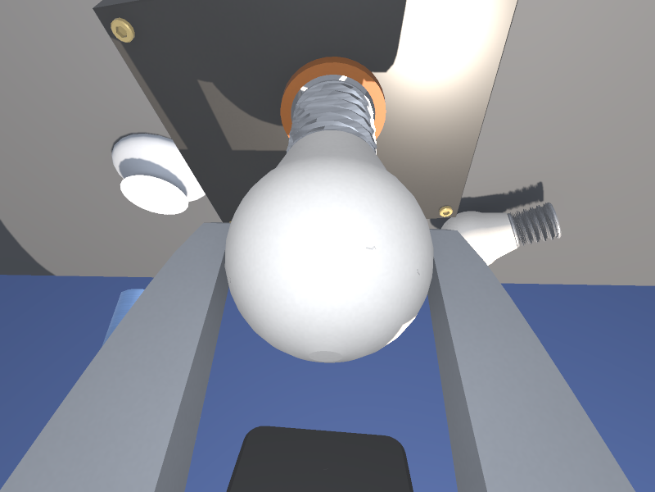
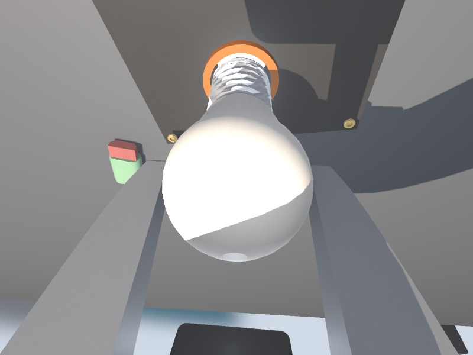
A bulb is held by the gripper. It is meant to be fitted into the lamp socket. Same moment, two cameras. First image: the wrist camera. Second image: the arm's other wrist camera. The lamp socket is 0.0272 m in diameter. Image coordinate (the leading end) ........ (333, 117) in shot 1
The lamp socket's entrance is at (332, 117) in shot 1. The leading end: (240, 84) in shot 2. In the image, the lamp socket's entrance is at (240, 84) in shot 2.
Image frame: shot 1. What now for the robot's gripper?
It's lined up and straight, so push it straight in.
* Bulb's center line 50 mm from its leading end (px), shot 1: (329, 241)
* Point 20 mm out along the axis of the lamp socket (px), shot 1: (331, 157)
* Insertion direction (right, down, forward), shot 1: [0.04, -0.81, 0.59]
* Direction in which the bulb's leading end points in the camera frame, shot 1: [0.04, -0.81, 0.59]
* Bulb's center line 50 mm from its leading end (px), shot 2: (237, 174)
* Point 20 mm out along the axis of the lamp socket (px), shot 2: (239, 113)
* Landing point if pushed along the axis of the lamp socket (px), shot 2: (240, 84)
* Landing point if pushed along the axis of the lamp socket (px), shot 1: (333, 117)
